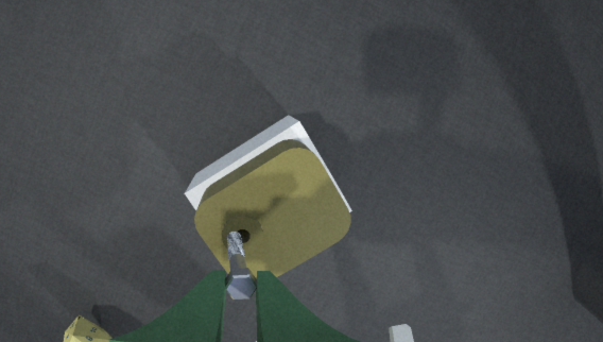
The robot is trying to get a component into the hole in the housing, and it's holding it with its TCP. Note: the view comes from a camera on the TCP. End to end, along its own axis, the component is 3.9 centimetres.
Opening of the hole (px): (242,236)
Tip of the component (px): (233,237)
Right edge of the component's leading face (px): (241,237)
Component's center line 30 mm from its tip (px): (239,274)
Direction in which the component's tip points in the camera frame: [-0.04, -0.20, 0.98]
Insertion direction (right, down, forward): [0.05, -0.16, 0.99]
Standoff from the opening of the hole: 3.5 mm
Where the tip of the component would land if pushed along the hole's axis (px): (234,234)
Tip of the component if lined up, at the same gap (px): (242,239)
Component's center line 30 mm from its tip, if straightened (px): (231,271)
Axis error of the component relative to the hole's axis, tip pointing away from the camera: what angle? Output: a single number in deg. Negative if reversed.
-2
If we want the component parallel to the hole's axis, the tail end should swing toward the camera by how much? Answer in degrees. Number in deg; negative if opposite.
2
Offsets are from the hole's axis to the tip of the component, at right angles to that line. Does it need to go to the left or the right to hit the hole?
right
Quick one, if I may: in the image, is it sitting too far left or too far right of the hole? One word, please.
left
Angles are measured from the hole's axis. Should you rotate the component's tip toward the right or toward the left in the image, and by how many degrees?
Toward the right, 5°
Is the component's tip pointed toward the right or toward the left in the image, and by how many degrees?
Toward the left, 5°
